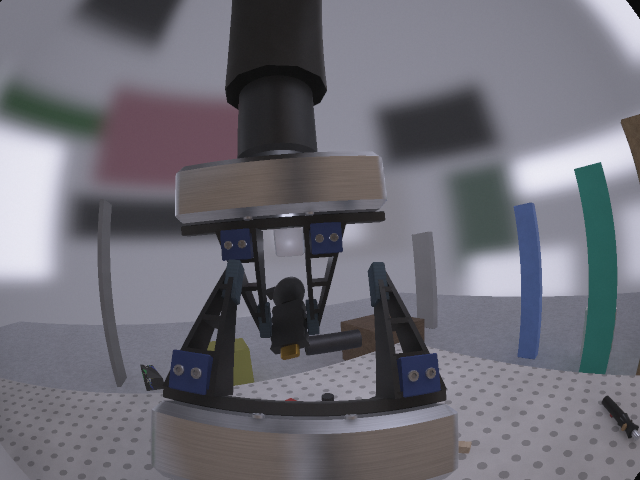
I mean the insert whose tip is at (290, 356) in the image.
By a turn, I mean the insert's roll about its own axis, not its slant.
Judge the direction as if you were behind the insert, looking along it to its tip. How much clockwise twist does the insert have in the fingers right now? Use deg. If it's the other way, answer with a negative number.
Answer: 18.0
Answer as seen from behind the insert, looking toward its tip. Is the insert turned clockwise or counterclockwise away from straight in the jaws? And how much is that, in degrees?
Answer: Clockwise, 18.0 degrees
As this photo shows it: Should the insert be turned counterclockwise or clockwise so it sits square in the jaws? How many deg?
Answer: Clockwise, 18.0 degrees
